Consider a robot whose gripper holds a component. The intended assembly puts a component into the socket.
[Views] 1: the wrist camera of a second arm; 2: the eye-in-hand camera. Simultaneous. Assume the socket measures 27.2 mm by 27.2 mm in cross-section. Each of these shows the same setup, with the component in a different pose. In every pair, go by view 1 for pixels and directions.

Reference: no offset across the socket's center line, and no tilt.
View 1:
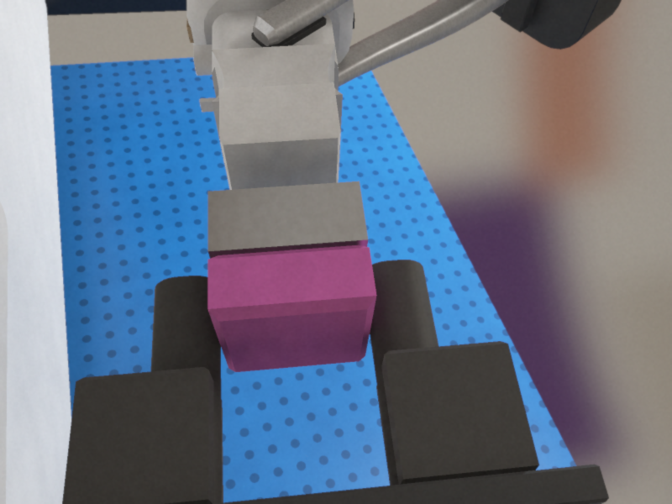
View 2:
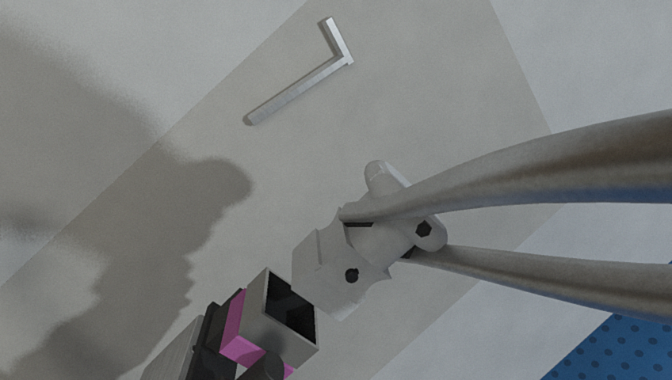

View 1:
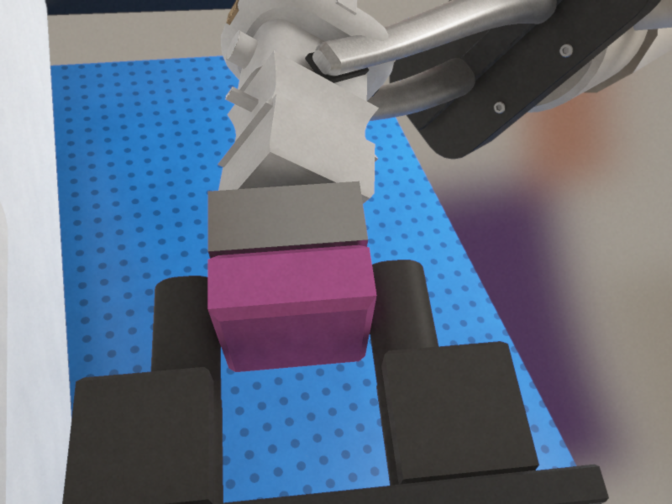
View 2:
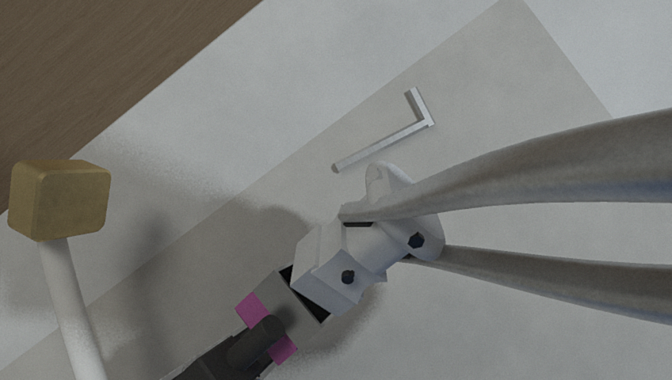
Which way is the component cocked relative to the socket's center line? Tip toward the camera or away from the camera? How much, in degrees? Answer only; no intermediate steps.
toward, 3°
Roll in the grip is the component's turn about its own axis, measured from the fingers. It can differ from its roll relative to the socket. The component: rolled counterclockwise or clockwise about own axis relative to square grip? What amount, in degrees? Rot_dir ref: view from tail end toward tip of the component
0°
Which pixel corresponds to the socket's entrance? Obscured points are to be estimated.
(287, 227)
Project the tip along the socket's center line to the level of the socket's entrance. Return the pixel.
(293, 223)

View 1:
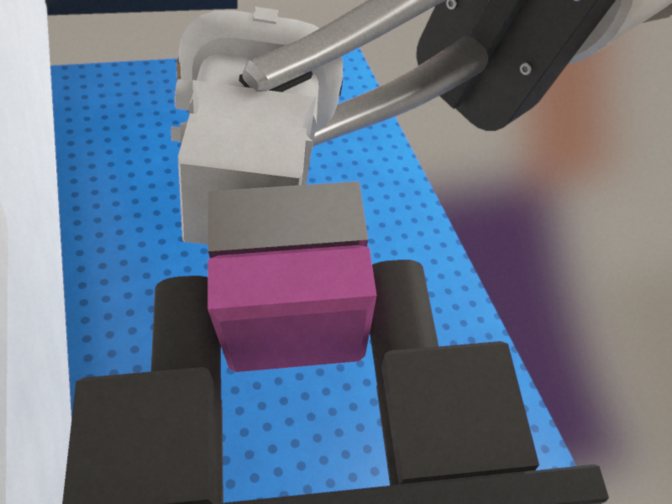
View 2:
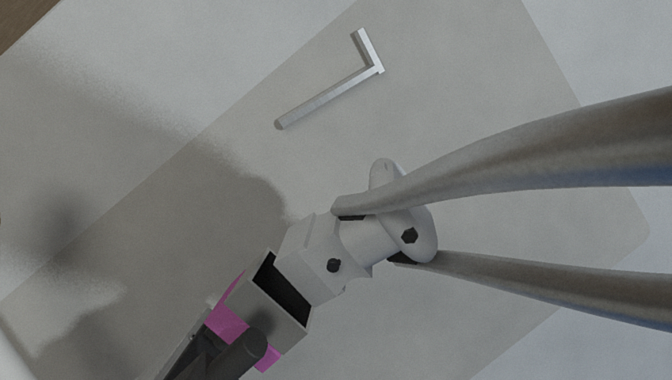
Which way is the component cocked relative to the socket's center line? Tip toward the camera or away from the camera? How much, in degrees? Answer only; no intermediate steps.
toward, 10°
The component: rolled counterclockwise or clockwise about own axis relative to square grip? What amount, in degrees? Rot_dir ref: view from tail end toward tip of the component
clockwise, 7°
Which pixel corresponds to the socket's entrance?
(287, 227)
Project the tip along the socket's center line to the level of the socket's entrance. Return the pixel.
(239, 230)

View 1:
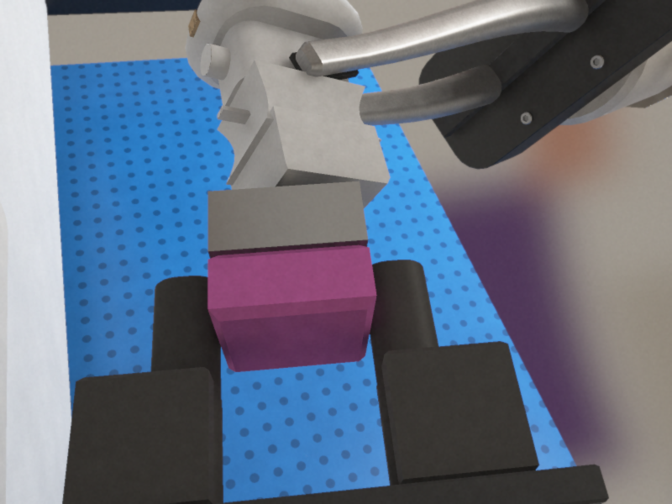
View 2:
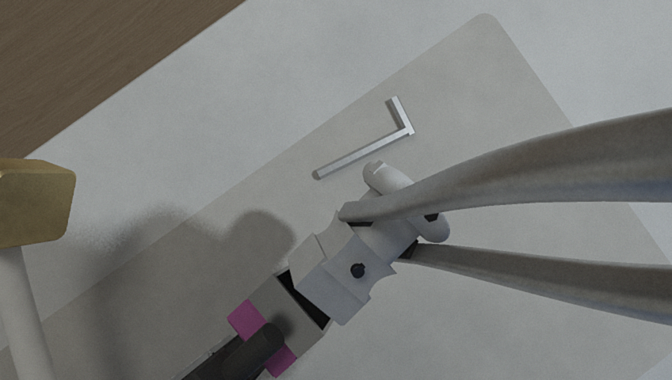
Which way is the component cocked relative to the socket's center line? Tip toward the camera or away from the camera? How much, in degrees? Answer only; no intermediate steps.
away, 3°
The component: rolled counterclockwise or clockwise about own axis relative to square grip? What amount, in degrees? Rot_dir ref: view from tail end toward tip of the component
clockwise, 1°
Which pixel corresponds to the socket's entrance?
(287, 227)
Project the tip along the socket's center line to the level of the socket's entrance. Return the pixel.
(315, 225)

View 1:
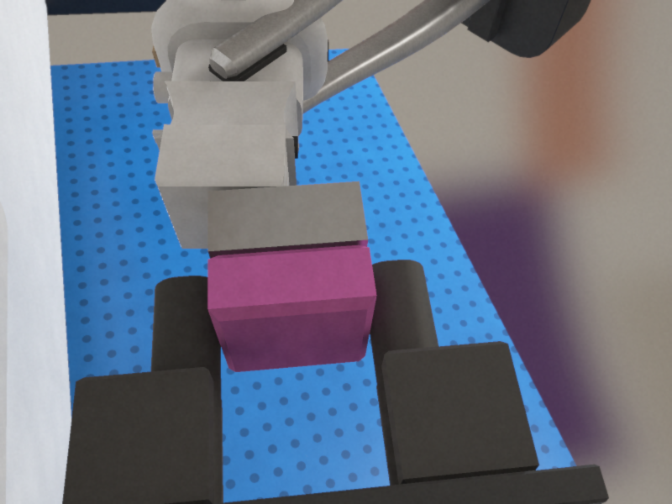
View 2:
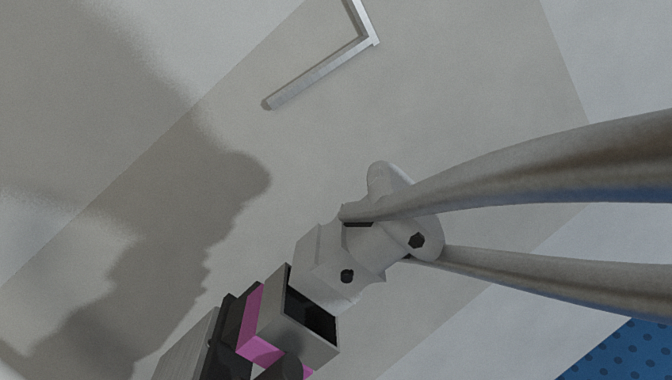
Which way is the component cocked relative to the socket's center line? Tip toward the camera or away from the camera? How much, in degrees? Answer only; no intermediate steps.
0°
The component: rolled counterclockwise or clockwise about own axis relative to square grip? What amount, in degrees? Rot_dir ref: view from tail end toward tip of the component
clockwise, 1°
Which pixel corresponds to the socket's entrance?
(287, 227)
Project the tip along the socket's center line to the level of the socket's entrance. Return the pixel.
(227, 228)
